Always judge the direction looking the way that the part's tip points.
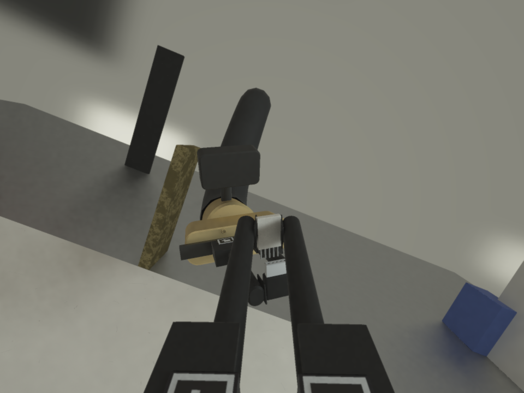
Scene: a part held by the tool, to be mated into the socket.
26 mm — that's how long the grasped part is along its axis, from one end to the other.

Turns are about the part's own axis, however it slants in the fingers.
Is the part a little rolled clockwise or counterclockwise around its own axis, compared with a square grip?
Counterclockwise
